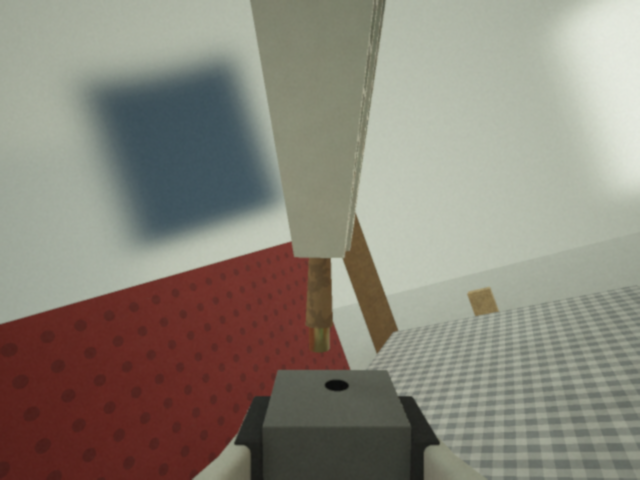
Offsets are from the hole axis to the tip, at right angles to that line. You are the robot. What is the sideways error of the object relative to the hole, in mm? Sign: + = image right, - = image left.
-5.6 mm

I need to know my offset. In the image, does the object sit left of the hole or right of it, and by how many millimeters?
Left of it, 5.6 mm

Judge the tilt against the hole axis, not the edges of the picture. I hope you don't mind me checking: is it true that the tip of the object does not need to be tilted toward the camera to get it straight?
Yes

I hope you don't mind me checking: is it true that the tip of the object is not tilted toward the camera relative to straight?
No

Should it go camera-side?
Yes.

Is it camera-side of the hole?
No.
